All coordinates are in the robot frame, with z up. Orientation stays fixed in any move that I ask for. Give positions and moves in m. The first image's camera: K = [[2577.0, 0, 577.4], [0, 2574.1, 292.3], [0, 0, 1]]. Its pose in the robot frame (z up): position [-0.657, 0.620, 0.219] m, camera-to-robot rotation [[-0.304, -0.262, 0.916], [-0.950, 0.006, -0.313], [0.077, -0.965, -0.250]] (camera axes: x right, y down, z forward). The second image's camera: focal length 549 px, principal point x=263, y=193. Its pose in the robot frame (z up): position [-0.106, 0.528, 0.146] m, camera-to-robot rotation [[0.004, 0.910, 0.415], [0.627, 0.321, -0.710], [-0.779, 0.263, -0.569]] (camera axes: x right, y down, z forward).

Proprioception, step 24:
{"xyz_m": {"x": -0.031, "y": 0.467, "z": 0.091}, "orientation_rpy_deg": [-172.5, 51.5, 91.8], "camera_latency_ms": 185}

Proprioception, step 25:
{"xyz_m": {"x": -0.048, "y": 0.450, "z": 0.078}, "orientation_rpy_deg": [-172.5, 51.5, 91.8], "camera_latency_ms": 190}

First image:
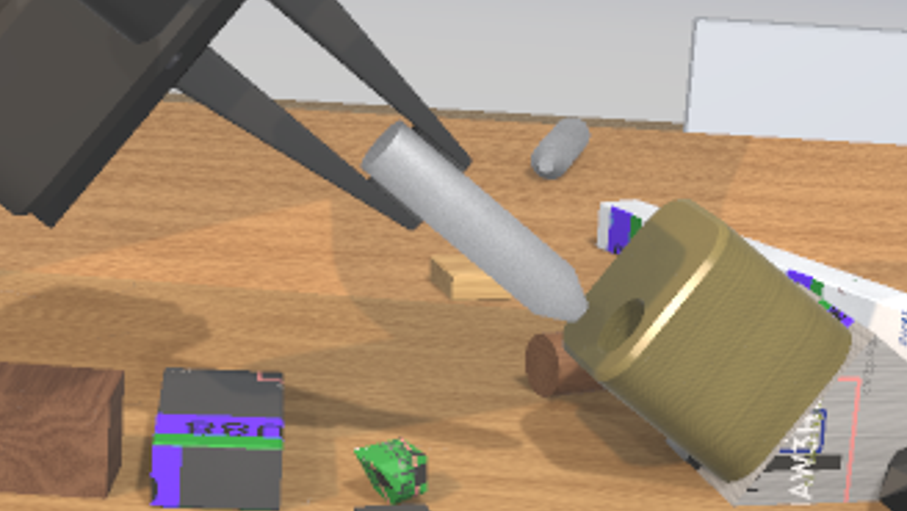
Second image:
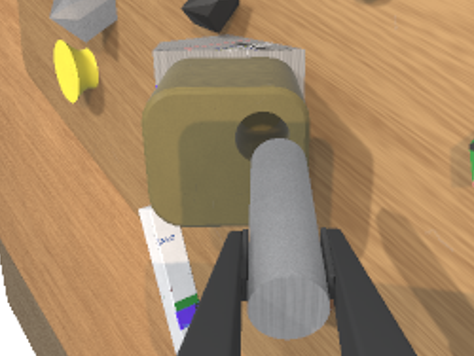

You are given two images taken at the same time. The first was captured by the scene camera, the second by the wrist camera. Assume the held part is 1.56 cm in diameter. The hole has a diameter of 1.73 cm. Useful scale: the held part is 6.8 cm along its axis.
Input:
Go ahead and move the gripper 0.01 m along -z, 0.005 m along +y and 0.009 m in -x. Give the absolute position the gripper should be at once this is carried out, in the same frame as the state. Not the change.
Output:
{"x": -0.057, "y": 0.455, "z": 0.068}

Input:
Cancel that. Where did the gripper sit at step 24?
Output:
{"x": -0.031, "y": 0.467, "z": 0.091}
